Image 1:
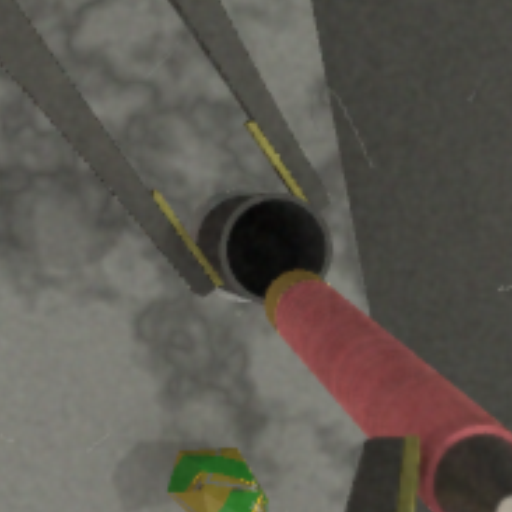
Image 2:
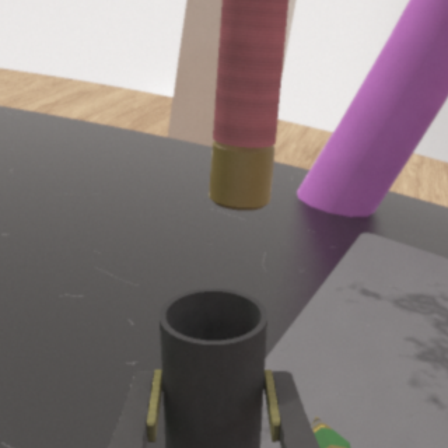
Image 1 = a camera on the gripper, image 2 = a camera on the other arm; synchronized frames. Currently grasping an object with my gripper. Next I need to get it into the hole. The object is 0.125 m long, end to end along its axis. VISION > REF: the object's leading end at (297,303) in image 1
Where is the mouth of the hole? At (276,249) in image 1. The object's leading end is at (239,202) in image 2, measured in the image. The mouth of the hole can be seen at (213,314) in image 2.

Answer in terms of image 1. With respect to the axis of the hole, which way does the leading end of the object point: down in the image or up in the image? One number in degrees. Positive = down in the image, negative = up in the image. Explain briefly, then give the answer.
Leading end at (297,303)
50 mm back along its center line: (358,362)
If it were straight, that would be at (358,323)
The difference has a component of 39.2 px down in the image
At about 7.06 px/mm, that's 39.2 / 7.06 = 5.6 mm
Its rear end leans asin(5.6 / 50) = 6° that way, so its leading end points up in the image
So: -6
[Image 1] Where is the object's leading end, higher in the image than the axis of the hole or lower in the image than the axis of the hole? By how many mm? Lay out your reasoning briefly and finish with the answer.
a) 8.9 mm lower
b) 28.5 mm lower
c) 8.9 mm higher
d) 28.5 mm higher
Leading end at (297,303), hole at (276,249)
Gap along the axis ≈ 20.8 mm
Pushed straight in, it lands at (278,296)
Its miss has a component of 47.4 px down in the image
Scale that way ≈ 5.34 px/mm
Offset = 47.4 / 5.34 = 8.9 mm
So: a
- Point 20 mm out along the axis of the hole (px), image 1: (294,251)
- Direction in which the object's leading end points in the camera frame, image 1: [-0.25, -0.23, 0.94]
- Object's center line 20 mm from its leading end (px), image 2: (247,101)
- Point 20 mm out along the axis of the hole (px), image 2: (213,222)
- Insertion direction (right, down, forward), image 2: [0.00, 0.82, 0.58]
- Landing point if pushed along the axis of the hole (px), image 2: (237,296)
